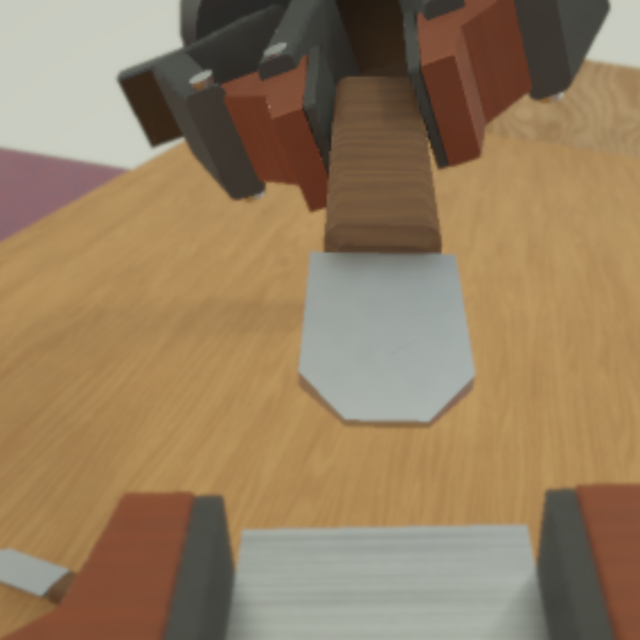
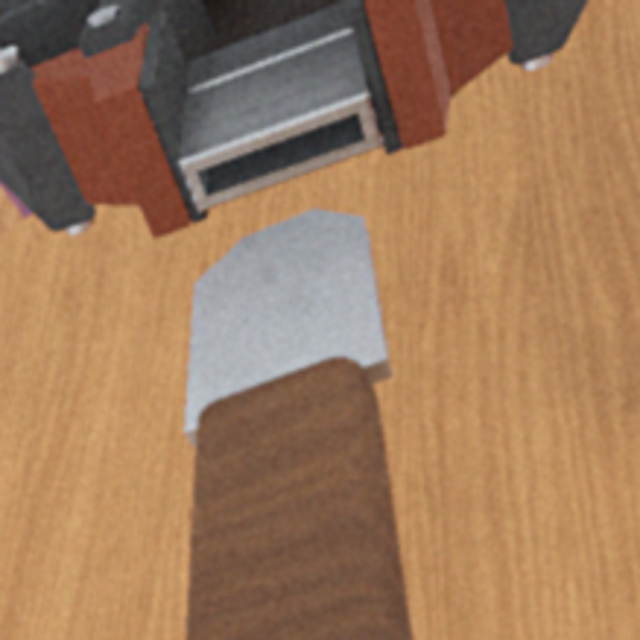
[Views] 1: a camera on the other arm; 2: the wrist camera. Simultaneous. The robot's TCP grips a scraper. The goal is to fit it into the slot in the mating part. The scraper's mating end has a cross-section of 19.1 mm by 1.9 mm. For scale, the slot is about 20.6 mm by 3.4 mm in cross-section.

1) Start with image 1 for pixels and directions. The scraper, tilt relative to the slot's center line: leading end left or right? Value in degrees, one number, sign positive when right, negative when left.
0
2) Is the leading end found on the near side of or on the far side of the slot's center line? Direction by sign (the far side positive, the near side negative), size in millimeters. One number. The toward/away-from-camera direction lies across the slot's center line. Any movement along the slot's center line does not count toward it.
0.2
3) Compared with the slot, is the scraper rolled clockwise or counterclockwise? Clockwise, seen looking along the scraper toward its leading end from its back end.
Counterclockwise
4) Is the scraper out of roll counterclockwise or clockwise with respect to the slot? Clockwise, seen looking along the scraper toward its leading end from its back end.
Counterclockwise
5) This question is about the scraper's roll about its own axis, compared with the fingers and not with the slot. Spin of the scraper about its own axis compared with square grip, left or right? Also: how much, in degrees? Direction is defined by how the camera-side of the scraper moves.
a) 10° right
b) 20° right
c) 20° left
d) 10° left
b
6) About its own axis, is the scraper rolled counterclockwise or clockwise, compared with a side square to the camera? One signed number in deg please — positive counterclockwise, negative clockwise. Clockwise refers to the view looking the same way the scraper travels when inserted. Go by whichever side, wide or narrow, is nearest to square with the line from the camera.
4
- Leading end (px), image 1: [387, 424]
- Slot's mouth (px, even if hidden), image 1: [384, 552]
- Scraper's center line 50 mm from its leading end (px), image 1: [381, 218]
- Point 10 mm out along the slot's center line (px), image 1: [383, 479]
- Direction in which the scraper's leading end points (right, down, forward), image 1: [-0.02, 0.64, -0.77]
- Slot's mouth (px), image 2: [280, 155]
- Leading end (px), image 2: [279, 227]
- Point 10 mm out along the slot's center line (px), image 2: [282, 189]
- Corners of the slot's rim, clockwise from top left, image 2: [196, 171], [358, 112], [366, 140], [206, 197]
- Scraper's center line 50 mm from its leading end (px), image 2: [290, 489]
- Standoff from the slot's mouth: 19.3 mm
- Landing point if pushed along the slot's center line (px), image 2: [276, 158]
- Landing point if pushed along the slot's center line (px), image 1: [391, 554]
